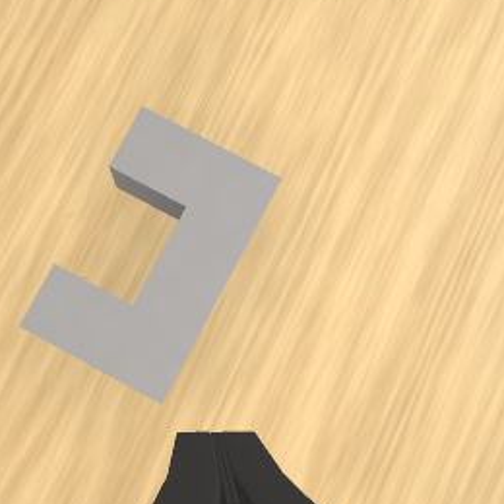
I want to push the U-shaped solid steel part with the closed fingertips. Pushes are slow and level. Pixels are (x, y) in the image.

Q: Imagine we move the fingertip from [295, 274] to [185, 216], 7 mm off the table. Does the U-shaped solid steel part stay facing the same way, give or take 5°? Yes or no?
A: No

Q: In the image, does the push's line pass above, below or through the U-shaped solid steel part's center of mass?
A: Above it

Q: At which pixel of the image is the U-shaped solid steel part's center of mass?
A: [162, 262]
